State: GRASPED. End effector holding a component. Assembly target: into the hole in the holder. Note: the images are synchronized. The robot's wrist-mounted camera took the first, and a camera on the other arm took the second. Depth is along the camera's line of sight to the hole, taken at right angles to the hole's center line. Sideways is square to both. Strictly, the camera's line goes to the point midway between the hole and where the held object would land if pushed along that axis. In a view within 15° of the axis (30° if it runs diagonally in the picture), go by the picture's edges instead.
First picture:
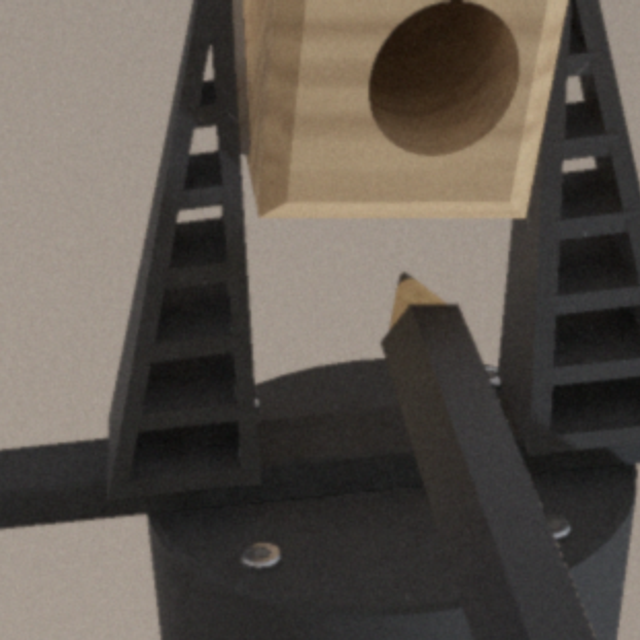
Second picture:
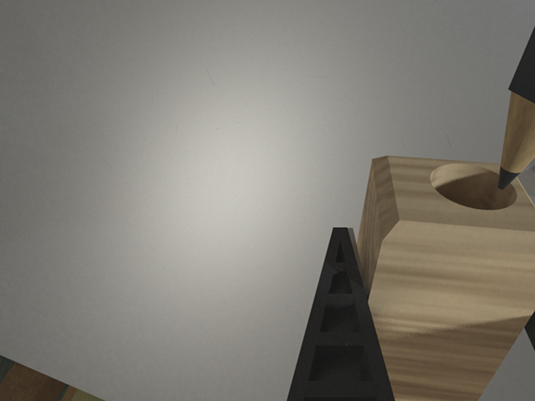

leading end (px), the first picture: (403, 276)
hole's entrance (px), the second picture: (472, 185)
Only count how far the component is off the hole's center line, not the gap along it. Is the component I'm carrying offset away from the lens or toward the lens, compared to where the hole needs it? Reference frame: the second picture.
It's offset toward the lens.
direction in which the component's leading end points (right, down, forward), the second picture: [-0.02, 0.76, 0.65]
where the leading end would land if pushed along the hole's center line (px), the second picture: (477, 242)
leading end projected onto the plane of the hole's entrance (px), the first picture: (389, 238)
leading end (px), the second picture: (501, 187)
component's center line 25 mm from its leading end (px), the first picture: (449, 403)
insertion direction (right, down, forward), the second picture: [-0.01, 0.80, 0.61]
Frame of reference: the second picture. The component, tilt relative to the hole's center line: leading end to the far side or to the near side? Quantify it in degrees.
3° to the far side
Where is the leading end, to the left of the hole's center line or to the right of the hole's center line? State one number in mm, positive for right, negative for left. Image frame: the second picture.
4
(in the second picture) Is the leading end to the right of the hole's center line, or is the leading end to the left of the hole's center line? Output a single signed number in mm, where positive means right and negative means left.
4
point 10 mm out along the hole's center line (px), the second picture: (491, 134)
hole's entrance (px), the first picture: (443, 80)
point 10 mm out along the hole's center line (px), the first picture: (461, 111)
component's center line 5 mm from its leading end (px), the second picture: (516, 156)
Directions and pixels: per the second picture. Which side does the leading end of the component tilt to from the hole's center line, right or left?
left
